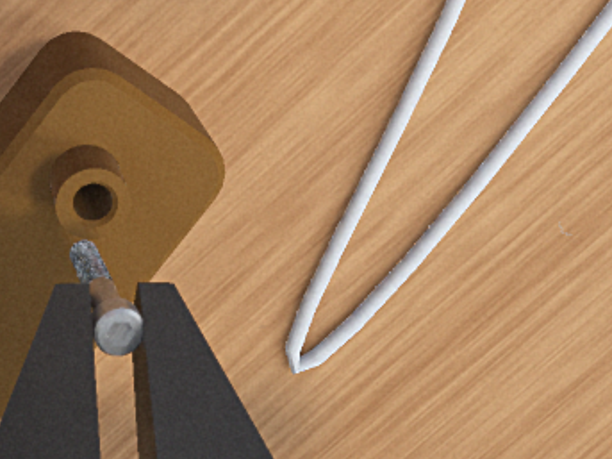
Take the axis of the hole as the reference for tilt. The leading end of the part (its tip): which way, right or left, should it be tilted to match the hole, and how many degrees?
Right, 4.6°
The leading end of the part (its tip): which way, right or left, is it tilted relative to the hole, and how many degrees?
Left, 4.6°
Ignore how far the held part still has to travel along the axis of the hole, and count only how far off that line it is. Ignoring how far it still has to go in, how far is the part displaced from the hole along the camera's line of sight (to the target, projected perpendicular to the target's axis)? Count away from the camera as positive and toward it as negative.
+3.0 mm
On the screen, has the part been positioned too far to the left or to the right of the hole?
It has been positioned too far to the left.
